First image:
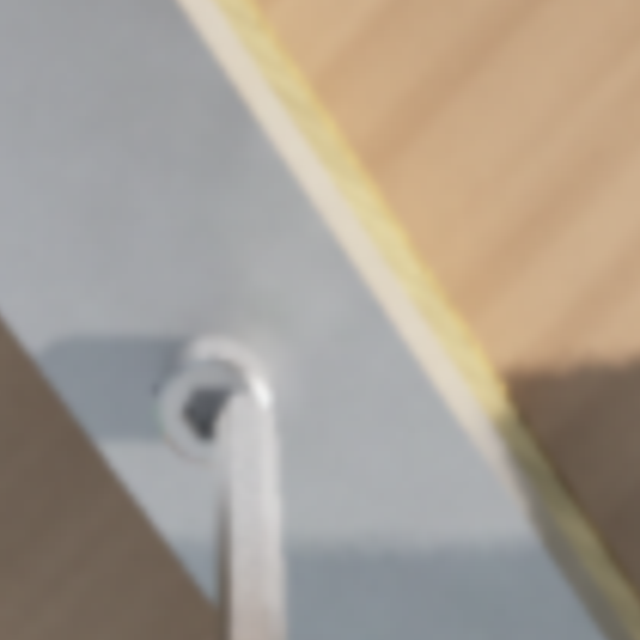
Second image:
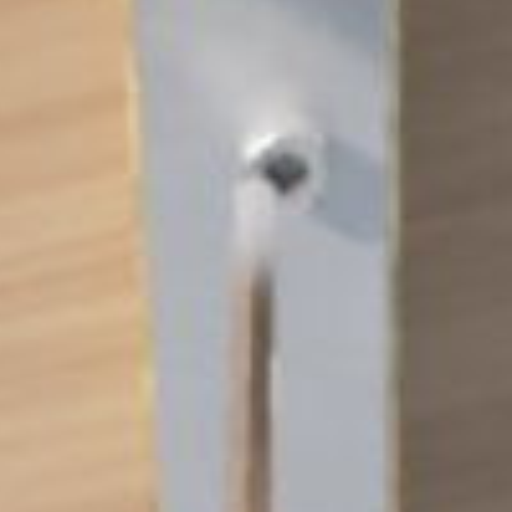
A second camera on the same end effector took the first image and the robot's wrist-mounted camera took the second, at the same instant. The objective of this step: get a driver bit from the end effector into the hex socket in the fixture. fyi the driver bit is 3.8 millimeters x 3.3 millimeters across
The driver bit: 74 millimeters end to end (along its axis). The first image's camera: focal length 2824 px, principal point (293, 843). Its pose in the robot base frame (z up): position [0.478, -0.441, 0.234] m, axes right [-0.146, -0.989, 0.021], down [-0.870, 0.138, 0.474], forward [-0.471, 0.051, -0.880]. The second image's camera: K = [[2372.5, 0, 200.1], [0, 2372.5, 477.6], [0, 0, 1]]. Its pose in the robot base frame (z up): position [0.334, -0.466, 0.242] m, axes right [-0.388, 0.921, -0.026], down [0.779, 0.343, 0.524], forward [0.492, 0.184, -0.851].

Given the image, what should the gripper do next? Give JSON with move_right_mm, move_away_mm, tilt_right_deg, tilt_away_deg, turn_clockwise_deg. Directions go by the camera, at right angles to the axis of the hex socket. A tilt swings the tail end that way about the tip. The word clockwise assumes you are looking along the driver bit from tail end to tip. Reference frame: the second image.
{"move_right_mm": 2.7, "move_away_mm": 0.1, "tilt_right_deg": 0, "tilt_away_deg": 0, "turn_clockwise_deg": 0}
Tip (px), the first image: (246, 416)
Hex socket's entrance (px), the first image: (212, 414)
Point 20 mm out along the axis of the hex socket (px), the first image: (211, 523)
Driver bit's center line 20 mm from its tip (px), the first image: (248, 526)
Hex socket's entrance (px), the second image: (286, 174)
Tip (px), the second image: (255, 195)
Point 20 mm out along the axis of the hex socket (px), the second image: (287, 277)
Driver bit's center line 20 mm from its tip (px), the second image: (252, 302)
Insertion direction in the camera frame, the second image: [0.03, -0.52, 0.85]
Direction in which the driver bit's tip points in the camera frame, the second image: [0.03, -0.53, 0.85]
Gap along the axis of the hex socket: 4.4 mm
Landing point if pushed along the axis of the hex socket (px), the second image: (255, 174)
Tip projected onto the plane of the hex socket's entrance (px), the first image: (245, 394)
